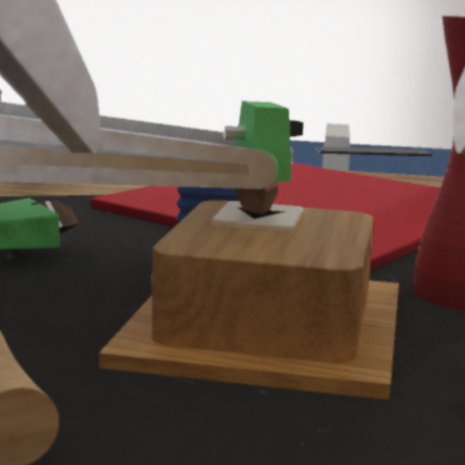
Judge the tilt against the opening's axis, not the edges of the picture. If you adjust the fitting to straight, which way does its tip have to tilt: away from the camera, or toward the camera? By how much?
Away from the camera, 3 degrees
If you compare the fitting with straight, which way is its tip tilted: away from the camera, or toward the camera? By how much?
Toward the camera, 3 degrees
